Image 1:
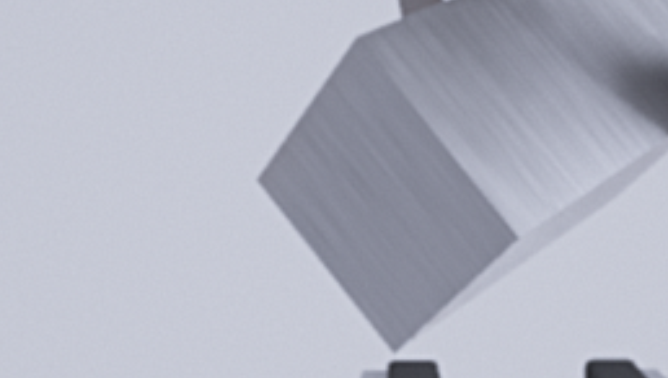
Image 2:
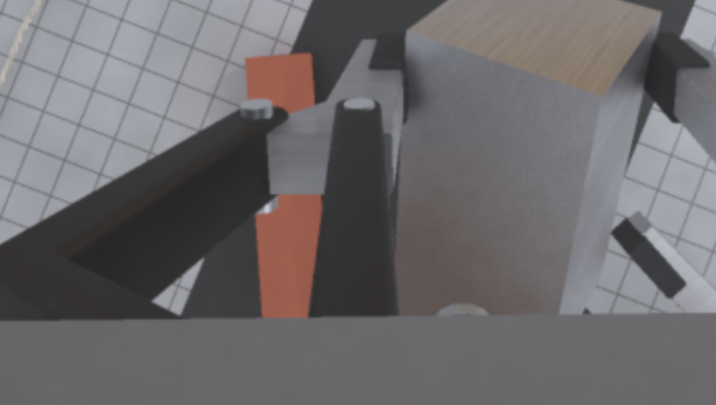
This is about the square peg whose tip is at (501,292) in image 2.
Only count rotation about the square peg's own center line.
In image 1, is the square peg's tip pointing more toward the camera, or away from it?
toward

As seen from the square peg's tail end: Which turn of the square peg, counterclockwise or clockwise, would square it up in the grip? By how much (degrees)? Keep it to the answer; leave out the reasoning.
30° counterclockwise
